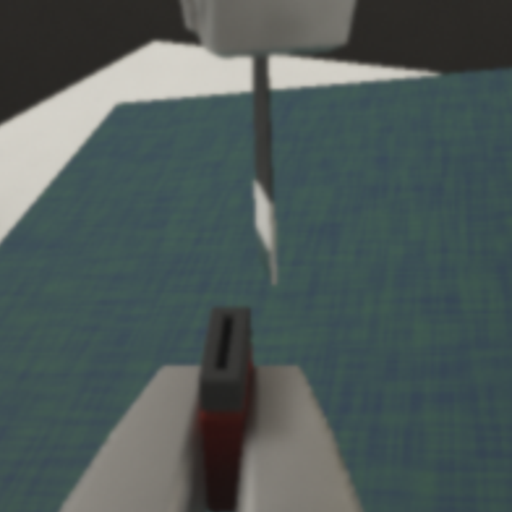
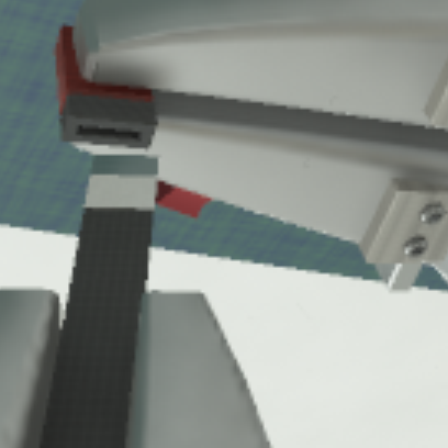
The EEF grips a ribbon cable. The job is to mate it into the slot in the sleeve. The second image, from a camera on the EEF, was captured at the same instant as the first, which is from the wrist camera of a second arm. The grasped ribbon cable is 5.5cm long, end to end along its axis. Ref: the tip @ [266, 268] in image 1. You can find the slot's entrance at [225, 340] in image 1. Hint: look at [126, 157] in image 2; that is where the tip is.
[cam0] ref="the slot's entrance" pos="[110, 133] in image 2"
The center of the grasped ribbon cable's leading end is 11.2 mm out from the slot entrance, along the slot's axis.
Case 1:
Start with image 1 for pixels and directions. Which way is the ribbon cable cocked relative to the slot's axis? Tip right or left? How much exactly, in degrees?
0°
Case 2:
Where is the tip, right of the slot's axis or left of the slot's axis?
right
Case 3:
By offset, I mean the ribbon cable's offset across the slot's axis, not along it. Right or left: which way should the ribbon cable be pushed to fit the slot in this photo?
It should be pushed to the left.
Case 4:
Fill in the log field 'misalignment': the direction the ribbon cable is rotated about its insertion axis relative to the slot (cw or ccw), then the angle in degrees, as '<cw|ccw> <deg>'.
ccw 15
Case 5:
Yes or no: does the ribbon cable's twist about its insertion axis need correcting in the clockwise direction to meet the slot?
Yes
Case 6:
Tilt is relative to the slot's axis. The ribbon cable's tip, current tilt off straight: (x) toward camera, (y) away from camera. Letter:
x
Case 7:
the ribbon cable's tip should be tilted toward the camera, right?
no
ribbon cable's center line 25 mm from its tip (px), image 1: [260, 70]
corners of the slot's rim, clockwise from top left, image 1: [224, 314], [234, 314], [226, 367], [216, 367]
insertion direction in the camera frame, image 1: [0.00, 0.93, 0.38]
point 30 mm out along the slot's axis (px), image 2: [132, 297]
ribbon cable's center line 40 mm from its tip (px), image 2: [88, 426]
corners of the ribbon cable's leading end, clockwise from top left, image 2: [94, 154], [159, 155], [159, 159], [94, 158]
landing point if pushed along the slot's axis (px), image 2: [118, 104]
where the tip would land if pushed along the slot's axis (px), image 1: [268, 339]
